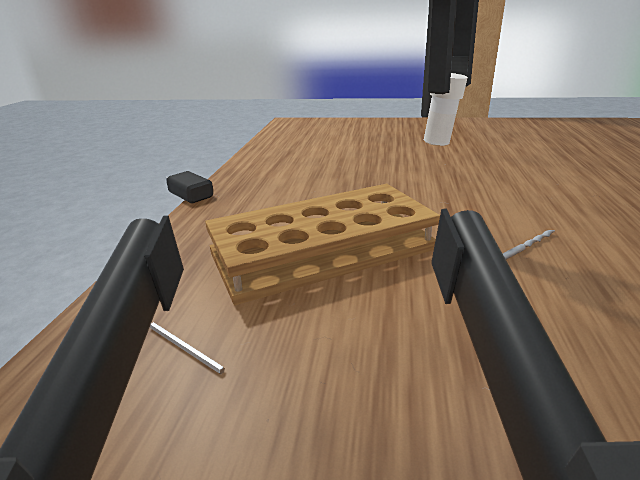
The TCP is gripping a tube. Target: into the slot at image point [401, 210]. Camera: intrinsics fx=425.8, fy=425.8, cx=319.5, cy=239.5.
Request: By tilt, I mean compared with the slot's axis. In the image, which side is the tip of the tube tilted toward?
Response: Left
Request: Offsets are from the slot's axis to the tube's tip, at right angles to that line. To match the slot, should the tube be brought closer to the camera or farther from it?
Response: Closer
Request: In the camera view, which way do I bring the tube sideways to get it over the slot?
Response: To the left
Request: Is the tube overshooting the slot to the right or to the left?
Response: right
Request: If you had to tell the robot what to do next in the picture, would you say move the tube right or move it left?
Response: I'd say move it left.
